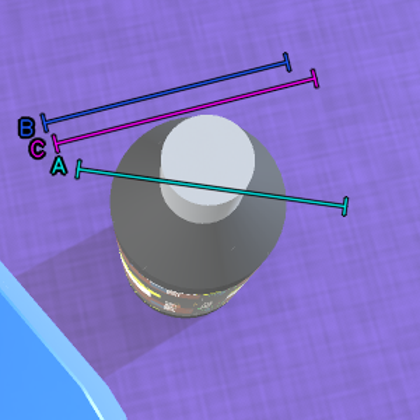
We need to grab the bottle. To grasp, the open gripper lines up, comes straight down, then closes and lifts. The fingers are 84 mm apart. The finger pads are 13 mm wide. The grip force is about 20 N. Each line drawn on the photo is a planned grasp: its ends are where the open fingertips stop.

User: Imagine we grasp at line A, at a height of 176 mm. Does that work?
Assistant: Yes.
